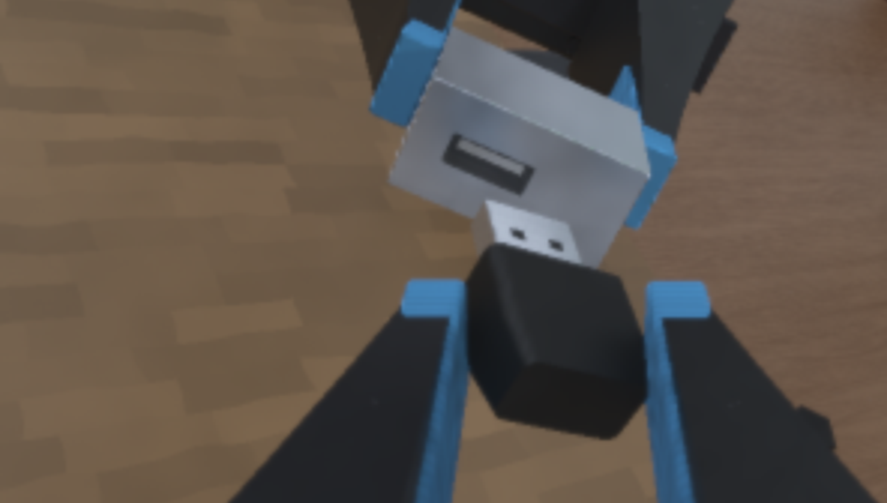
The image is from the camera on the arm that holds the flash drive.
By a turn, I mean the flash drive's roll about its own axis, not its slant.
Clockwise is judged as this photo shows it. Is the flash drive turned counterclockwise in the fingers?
No

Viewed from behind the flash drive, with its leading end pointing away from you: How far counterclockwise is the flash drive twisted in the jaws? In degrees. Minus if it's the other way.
-29
